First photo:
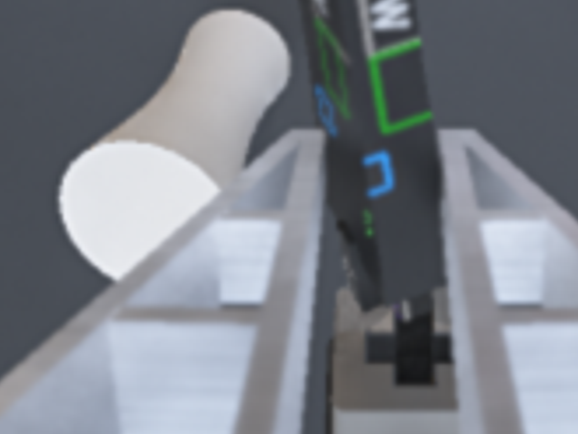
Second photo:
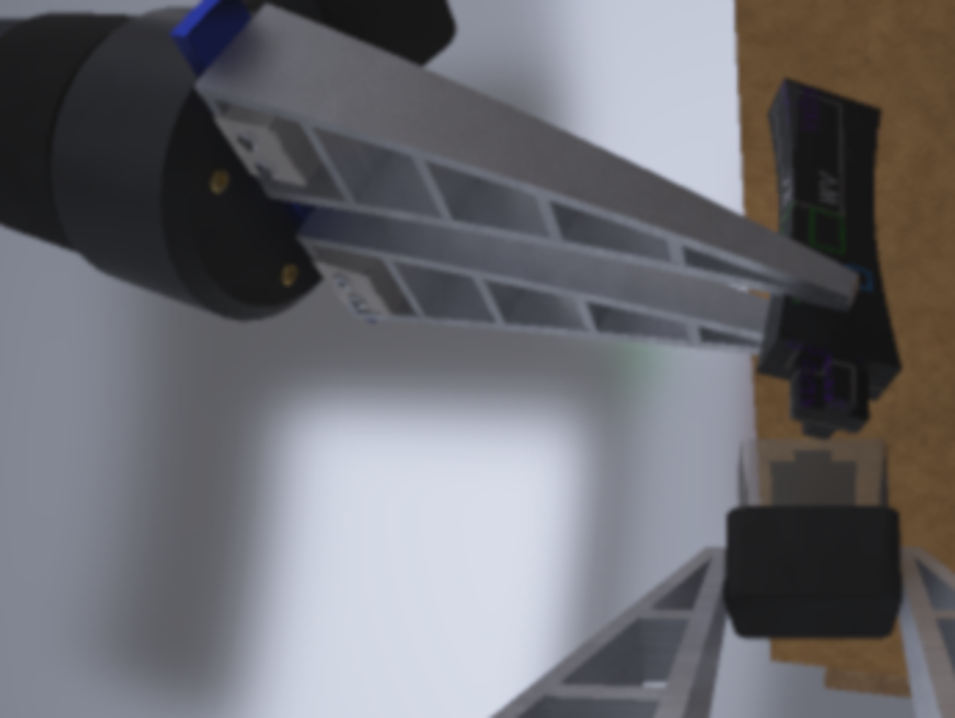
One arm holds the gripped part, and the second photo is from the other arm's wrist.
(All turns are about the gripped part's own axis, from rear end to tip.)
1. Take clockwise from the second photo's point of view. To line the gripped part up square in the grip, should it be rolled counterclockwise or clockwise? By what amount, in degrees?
22.6 degrees counterclockwise
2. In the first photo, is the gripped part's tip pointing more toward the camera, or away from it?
Away
